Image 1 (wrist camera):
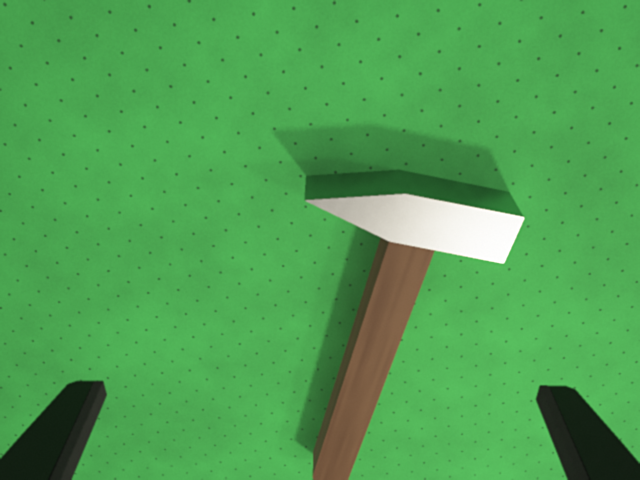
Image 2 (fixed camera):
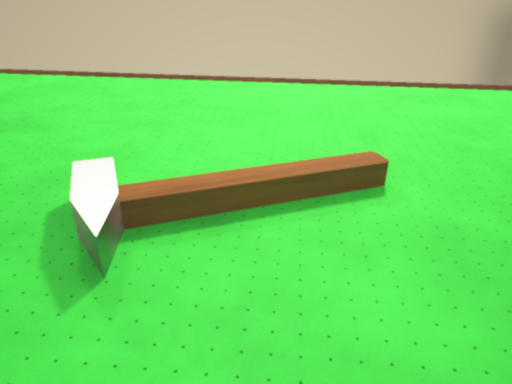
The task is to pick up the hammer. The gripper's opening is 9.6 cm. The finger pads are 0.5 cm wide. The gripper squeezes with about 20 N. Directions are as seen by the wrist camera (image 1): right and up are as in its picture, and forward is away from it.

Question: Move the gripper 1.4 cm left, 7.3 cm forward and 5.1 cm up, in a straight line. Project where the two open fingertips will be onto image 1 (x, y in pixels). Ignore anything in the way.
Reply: (143, 187) and (420, 190)

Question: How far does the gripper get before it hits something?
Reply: All the way
